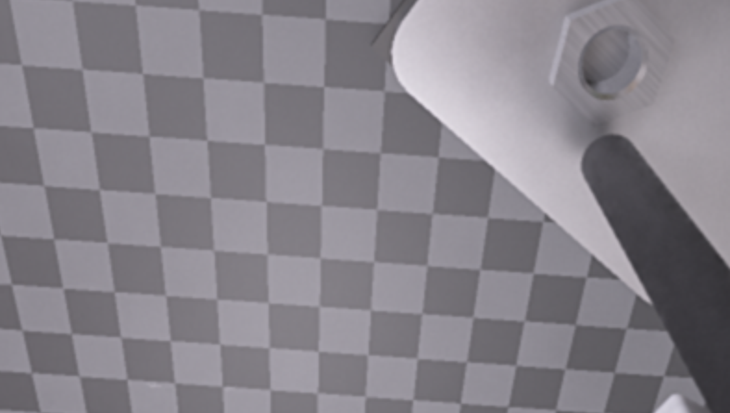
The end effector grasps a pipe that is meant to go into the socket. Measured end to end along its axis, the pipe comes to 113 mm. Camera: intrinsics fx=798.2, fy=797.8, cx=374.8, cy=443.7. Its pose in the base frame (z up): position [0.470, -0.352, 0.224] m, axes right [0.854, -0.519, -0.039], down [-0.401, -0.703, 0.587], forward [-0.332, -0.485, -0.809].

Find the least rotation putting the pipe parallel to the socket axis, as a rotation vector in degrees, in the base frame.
[0, 0, 0]

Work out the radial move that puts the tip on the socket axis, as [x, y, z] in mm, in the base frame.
[9.3, 17.1, 0.0]

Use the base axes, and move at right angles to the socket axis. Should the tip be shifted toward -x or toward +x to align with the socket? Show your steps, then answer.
Move to the right ≈ -1.0 mm, along [0.85, -0.52, 0.00]
Move toward the bottom of the picture ≈ -19.4 mm, along [-0.52, -0.85, 0.00]
x: -1.0 × 0.85 + -19.4 × -0.52 = 9.2 mm
Final answer: +x

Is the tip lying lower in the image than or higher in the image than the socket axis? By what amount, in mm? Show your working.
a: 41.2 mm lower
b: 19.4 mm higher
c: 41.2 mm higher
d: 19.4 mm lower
Tip at (608, 162), socket at (613, 63)
Gap along the axis ≈ 7.1 mm
Pushed straight in, it lands at (602, 153)
Its miss has a component of 90.8 px toward the bottom of the picture
Scale that way ≈ 4.68 px/mm
Offset = 90.8 / 4.68 = 19.4 mm
Final answer: d

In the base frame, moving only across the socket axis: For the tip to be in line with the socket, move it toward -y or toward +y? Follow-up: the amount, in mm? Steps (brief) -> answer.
Move to the right ≈ -1.0 mm, along [0.85, -0.52, 0.00]
Move toward the bottom of the picture ≈ -19.4 mm, along [-0.52, -0.85, 0.00]
y: -1.0 × -0.52 + -19.4 × -0.85 = 17.0 mm
Final answer: +y, 17.0 mm
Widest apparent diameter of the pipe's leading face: 60 px
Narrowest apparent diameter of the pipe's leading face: 51 px
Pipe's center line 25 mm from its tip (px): (633, 199)
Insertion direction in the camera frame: [0.04, -0.59, 0.81]
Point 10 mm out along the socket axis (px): (622, 73)
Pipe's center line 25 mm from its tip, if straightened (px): (633, 199)
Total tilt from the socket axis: 0°
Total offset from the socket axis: 19.4 mm
